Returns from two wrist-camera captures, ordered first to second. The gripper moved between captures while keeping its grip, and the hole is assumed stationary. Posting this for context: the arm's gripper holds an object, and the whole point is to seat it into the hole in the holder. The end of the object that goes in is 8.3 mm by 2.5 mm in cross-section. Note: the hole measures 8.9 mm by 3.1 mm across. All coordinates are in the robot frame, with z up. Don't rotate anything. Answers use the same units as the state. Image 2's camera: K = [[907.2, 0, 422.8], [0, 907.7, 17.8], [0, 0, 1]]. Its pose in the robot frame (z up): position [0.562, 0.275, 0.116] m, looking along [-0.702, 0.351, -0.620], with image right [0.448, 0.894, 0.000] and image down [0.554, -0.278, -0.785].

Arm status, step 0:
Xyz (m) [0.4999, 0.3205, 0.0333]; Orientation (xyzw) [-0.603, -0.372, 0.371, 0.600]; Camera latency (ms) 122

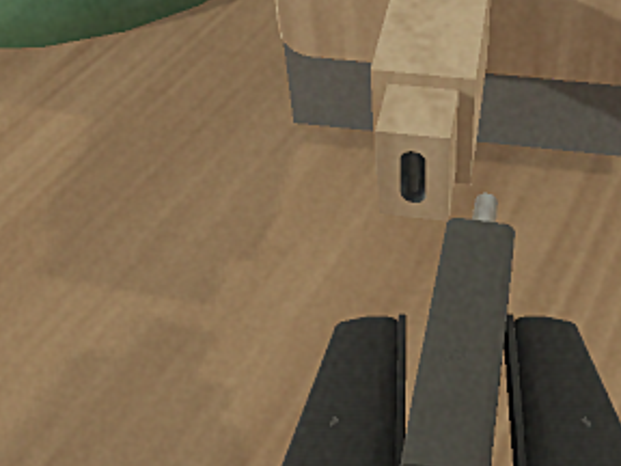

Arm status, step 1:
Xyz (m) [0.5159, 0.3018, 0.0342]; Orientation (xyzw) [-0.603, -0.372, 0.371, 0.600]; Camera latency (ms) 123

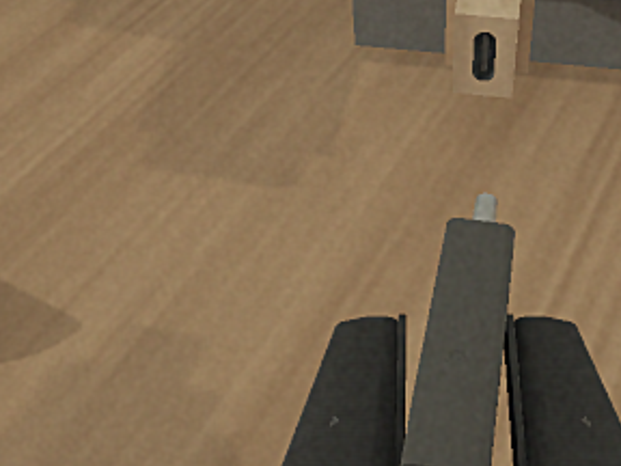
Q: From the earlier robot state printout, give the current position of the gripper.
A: [0.5159, 0.3018, 0.0342]
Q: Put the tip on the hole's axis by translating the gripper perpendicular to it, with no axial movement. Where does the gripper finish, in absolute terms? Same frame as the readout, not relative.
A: [0.5144, 0.2997, 0.0341]
